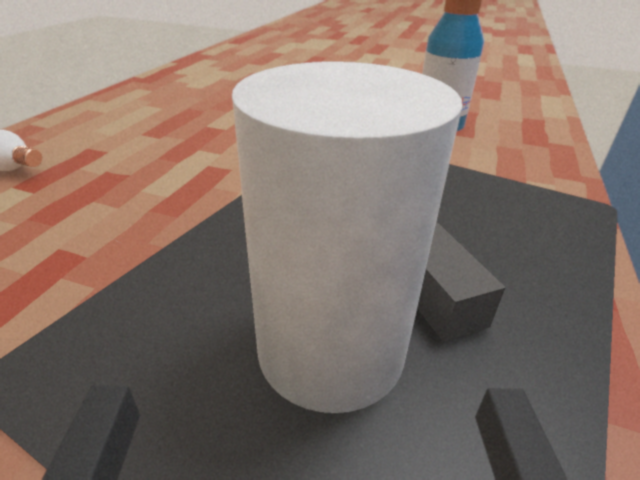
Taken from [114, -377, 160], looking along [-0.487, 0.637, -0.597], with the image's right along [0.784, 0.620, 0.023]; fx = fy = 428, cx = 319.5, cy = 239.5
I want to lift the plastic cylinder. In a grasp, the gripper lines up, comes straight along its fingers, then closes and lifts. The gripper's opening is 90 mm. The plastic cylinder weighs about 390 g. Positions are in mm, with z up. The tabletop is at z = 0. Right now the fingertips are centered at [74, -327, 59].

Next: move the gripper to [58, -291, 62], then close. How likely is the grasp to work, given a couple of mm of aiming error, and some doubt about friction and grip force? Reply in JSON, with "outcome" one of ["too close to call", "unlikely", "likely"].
{"outcome": "unlikely"}

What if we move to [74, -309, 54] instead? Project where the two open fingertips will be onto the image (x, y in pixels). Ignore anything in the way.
[194, 368] and [499, 370]

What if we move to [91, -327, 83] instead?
[156, 381] and [587, 384]
